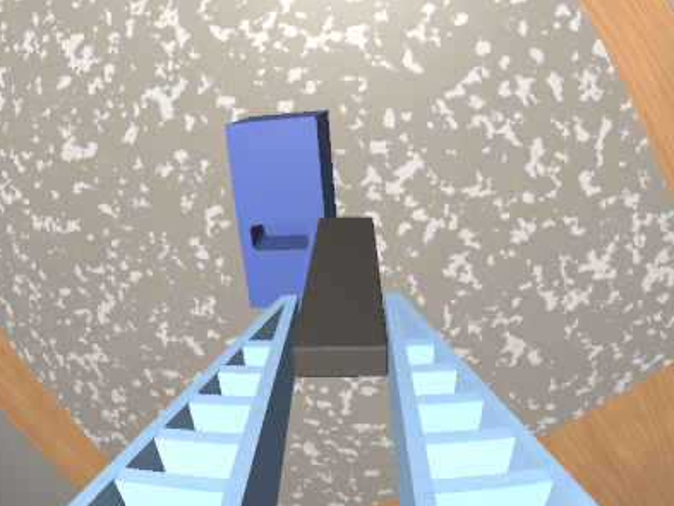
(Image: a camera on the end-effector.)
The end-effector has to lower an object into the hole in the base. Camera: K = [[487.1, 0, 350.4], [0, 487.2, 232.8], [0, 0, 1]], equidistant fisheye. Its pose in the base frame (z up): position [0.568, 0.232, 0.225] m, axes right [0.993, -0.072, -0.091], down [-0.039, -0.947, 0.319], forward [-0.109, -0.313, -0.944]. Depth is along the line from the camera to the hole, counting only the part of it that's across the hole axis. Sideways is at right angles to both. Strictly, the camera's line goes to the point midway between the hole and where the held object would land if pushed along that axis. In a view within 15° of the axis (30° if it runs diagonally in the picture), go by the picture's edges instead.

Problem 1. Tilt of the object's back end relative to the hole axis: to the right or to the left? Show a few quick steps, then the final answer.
Tip at (346, 226)
50 mm back along its center line: (343, 280)
If it were straight, that would be at (329, 276)
The difference has a component of 14.0 px to the right
At about 3.24 px/mm, that's 14.0 / 3.24 = 4.3 mm
Its back end leans asin(4.3 / 50) = 5° that way, so its tip points to the left
So: Right
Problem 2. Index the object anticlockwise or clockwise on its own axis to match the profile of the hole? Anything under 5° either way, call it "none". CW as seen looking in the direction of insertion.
none
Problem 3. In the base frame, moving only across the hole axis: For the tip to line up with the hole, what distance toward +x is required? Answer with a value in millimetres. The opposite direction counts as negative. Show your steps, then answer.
Move to the right ≈ -22.4 mm, along [0.85, -0.53, 0.00]
Move away from the viewer ≈ 19.0 mm, along [-0.53, -0.85, 0.00]
x: -22.4 × 0.85 + 19.0 × -0.53 = -29.1 mm
So: -29.1
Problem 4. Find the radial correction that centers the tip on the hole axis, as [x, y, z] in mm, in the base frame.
[-29.0, -4.4, 0.0]
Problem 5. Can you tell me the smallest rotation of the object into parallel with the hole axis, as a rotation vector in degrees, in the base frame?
[-2, -5, 0]
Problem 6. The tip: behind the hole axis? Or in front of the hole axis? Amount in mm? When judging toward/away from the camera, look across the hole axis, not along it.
19.0 mm in front
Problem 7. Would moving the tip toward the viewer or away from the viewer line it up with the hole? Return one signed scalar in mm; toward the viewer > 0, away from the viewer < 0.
-19.0
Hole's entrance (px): (279, 237)
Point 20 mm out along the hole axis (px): (267, 254)
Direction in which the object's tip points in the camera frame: [0.00, -0.34, 0.94]
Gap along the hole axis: 3.1 mm
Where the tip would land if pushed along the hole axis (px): (346, 224)
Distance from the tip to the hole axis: 29.4 mm
